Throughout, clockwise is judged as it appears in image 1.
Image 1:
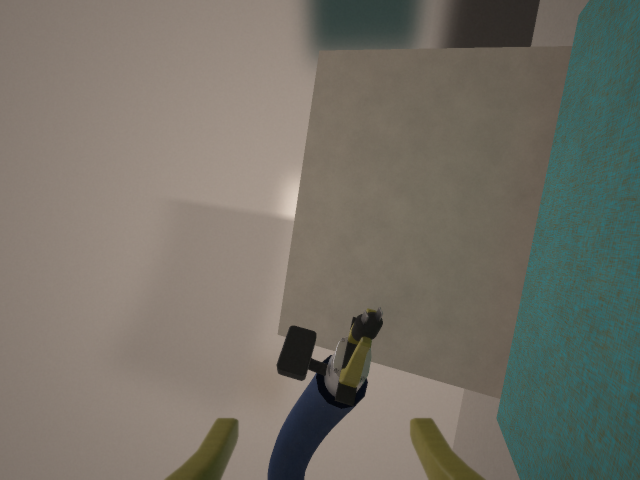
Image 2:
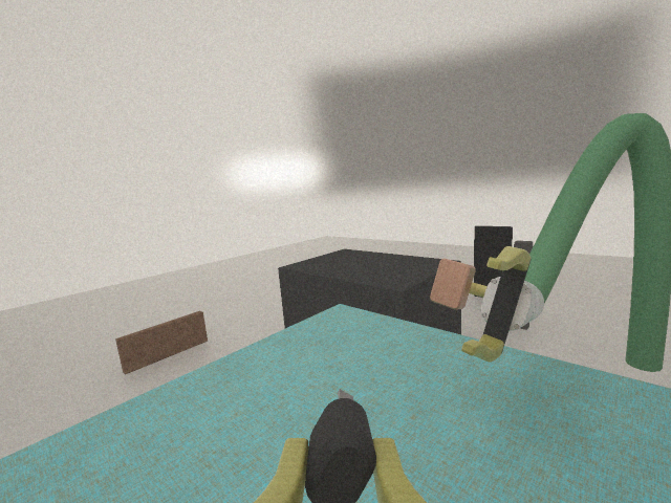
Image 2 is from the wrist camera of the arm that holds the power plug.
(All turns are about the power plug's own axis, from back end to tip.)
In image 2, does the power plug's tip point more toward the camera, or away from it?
away
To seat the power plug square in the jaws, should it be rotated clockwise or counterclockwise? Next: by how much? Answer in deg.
clockwise, 30°
